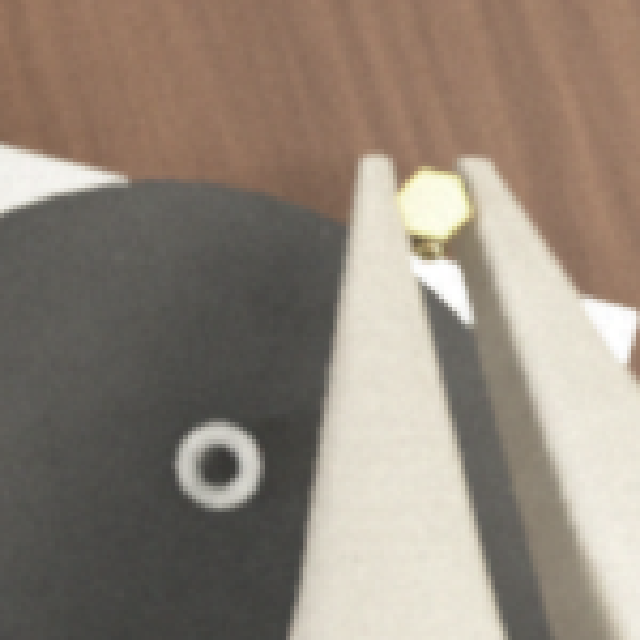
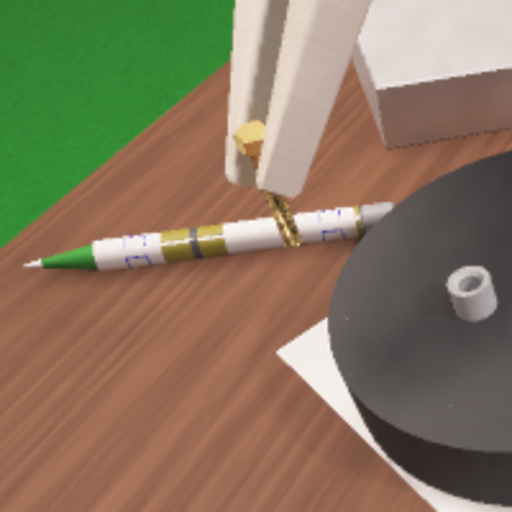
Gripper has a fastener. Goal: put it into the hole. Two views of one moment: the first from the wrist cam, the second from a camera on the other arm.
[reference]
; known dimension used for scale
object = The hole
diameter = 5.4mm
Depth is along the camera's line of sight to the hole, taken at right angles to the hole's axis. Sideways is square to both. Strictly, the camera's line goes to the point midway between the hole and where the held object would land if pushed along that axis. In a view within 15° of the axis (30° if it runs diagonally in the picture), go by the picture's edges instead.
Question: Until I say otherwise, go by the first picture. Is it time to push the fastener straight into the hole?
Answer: No. Swing the fastener's back end 4 degrees right, pivoting on its tip. Shift the fastener 24 mm left and 22 mm down in the image. Then slide it straight in.
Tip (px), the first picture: [428, 247]
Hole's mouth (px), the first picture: [218, 465]
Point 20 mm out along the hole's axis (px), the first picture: [209, 458]
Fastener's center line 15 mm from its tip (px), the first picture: [430, 226]
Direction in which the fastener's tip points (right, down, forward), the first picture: [0.17, 0.14, 0.98]
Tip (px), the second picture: [293, 242]
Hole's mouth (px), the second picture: [468, 281]
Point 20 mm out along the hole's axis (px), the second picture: [446, 211]
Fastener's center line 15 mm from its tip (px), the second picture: [271, 184]
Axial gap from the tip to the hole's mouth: 22 mm
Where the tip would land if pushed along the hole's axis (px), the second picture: [327, 314]
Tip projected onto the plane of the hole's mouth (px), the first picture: [413, 279]
